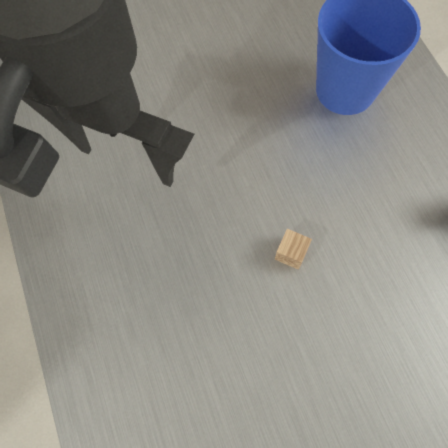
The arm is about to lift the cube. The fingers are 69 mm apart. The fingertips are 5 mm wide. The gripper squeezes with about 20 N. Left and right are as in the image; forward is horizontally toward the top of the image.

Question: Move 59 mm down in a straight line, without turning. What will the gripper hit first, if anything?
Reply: The table
